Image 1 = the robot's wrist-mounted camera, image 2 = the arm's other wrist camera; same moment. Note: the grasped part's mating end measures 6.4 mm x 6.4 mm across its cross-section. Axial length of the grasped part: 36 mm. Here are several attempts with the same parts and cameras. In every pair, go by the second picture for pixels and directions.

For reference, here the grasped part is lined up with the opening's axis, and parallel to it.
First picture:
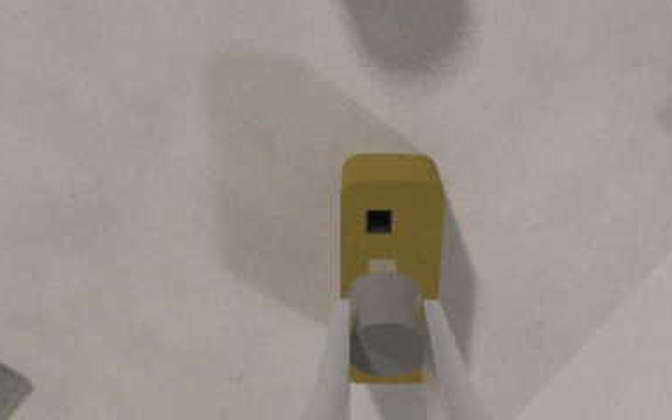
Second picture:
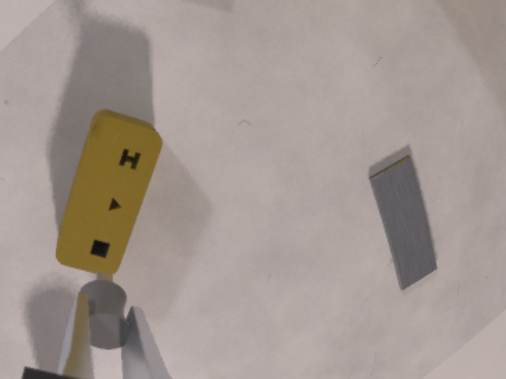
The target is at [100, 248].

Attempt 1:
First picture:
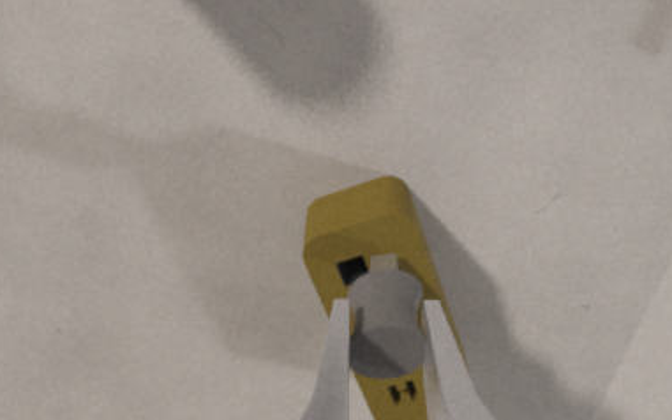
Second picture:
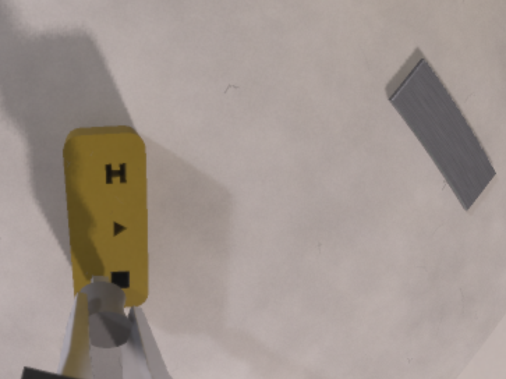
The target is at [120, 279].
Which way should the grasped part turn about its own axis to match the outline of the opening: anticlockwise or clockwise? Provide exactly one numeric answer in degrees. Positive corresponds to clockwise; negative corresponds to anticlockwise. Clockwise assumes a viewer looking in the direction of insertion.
-9

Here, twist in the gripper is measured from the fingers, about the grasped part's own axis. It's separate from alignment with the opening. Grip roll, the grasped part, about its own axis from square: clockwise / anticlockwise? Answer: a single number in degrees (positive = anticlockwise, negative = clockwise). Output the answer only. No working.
11
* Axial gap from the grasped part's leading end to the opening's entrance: 1.8 mm
